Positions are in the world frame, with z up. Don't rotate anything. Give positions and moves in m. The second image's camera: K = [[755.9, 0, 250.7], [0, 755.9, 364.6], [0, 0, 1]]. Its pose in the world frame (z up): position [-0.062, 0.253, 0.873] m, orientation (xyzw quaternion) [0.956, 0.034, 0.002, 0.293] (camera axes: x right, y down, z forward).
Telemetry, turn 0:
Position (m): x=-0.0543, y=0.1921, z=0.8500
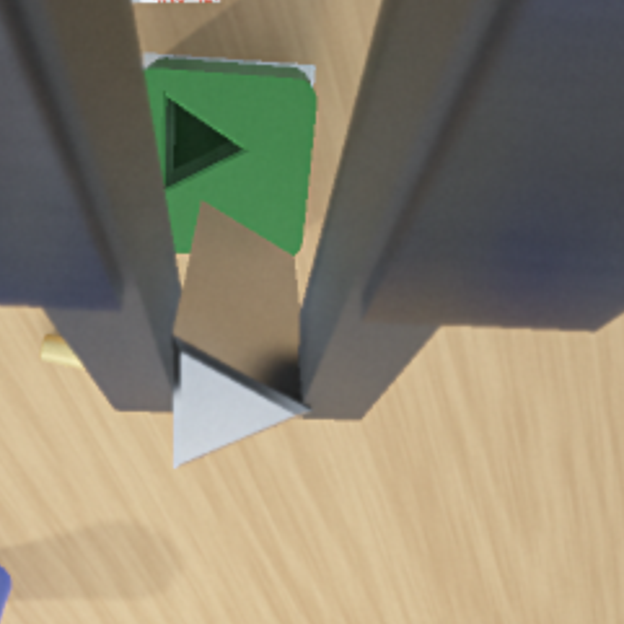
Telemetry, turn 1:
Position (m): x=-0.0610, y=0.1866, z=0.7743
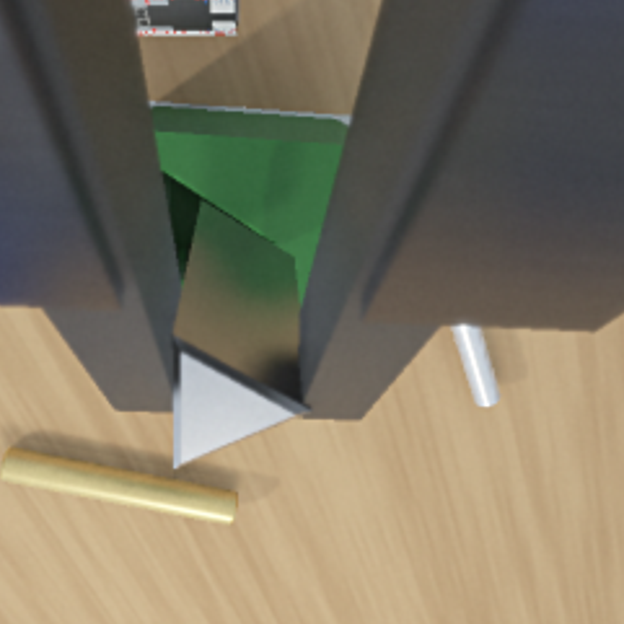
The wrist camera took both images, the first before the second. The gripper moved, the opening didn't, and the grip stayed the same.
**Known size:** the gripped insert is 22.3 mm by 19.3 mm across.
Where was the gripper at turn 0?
x=-0.0543, y=0.1921, z=0.8500

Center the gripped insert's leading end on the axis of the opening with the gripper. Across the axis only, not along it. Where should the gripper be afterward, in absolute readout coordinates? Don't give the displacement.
x=-0.0693, y=0.1871, z=0.7742
